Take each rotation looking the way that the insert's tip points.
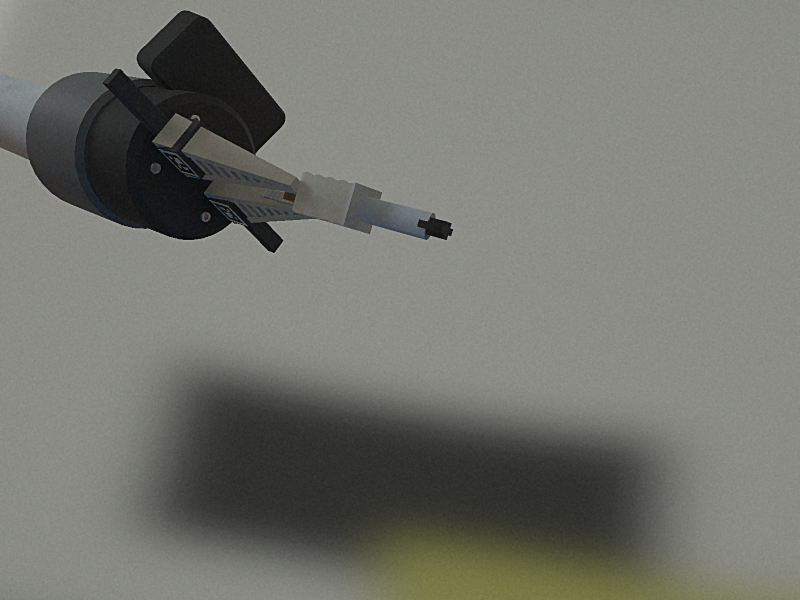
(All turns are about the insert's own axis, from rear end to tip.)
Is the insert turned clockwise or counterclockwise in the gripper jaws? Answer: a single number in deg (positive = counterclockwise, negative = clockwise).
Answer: -25.4

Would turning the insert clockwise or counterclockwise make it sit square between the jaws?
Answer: counterclockwise
